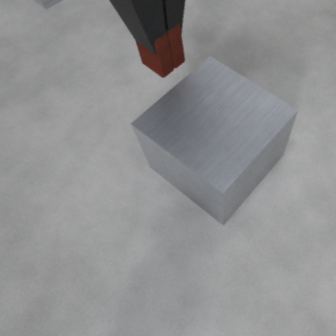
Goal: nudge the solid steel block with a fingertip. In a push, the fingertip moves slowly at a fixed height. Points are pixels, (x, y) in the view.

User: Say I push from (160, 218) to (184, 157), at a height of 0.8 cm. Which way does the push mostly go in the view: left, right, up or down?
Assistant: up

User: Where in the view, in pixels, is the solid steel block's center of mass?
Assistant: (216, 141)

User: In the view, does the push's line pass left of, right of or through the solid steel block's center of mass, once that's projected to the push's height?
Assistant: Left of it

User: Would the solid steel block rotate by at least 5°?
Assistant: Yes.
